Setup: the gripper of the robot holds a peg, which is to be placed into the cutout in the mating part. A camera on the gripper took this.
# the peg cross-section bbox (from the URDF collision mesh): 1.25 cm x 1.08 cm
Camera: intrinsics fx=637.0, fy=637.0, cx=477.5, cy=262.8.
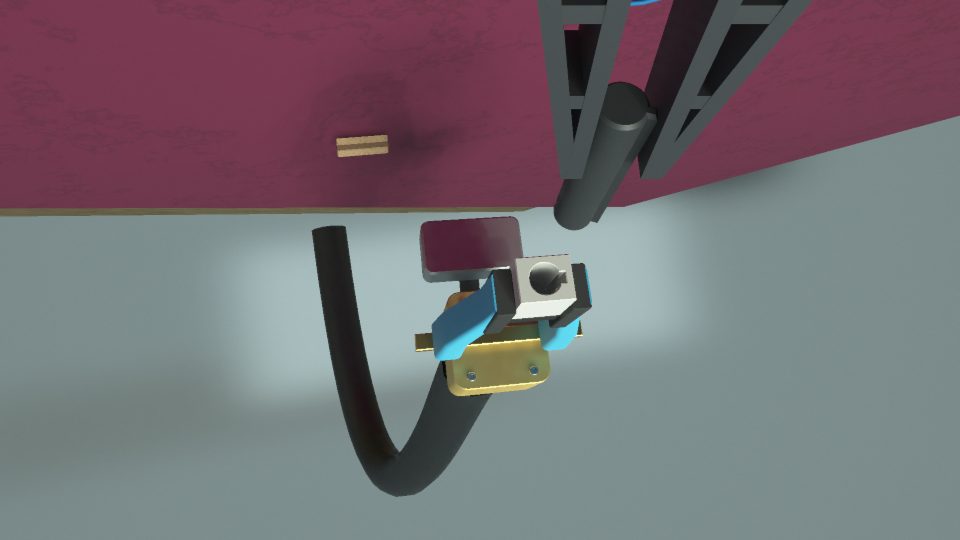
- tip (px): [572, 212]
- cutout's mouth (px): [545, 278]
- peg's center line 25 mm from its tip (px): [591, 172]
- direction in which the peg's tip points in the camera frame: [-0.04, 0.30, 0.95]
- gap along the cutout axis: 65.4 mm
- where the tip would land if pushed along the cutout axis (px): [529, 275]
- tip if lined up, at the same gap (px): [594, 216]

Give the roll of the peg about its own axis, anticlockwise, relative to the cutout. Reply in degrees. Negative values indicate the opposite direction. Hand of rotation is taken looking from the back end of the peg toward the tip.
-21

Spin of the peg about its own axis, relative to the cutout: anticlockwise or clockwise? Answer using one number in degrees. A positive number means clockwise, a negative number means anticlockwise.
+21

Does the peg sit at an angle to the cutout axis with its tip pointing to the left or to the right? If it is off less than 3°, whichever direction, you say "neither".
right

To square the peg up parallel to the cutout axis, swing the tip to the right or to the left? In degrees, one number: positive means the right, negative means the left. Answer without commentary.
-4

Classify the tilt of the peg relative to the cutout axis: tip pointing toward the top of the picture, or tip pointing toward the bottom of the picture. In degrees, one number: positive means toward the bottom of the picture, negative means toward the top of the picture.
+1

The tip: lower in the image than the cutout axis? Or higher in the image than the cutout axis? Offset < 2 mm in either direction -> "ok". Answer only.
ok
